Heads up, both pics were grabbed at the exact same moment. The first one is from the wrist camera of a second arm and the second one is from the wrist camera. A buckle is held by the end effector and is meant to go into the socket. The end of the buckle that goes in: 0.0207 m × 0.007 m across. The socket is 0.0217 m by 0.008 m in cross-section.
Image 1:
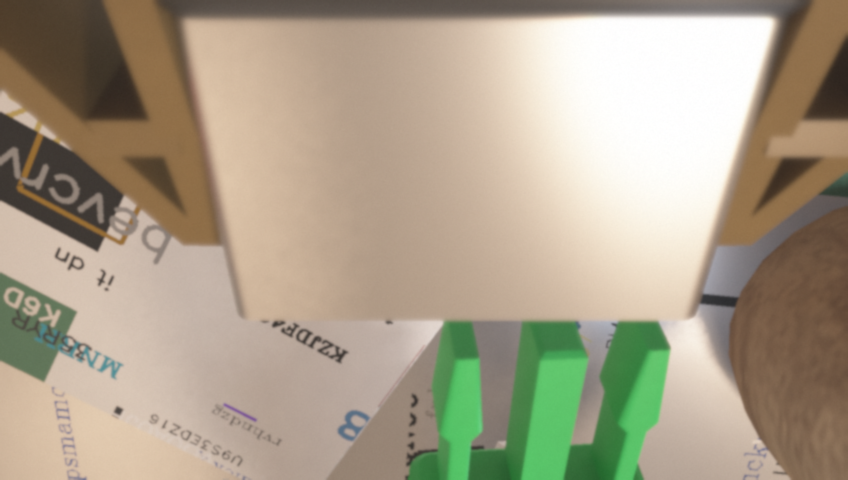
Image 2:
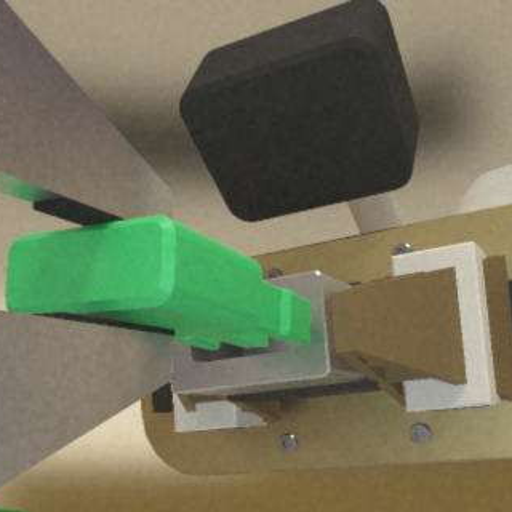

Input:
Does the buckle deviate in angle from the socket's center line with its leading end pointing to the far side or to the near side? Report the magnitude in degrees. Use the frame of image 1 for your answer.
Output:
4 degrees to the far side
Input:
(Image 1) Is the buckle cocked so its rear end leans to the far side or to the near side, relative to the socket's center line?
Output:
near side
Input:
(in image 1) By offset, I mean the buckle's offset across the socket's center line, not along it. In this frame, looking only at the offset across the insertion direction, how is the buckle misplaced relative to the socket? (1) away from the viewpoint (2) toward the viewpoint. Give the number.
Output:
1
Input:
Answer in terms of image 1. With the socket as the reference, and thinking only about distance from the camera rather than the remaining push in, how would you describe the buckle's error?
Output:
Further from the camera than the target
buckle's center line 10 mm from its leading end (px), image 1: (542, 405)
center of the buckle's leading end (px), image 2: (258, 326)
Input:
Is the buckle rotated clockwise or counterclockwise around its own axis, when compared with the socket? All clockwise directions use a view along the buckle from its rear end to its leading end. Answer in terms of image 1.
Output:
clockwise
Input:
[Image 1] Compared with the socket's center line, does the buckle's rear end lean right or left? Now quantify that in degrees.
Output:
1 degree left
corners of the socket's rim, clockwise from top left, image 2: (188, 321), (294, 303), (298, 349), (192, 363)
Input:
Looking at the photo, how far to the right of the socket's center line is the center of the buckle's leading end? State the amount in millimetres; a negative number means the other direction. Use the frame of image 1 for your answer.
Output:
8
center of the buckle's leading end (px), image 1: (555, 326)
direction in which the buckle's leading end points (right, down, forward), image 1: [0.03, -0.81, -0.59]
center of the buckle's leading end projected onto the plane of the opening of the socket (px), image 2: (284, 332)
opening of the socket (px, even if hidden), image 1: (462, 239)
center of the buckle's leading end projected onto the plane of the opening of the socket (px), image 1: (569, 233)
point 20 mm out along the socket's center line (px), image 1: (456, 401)
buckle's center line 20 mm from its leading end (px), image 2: (190, 304)
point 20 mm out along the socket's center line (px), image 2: (183, 324)
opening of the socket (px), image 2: (241, 334)
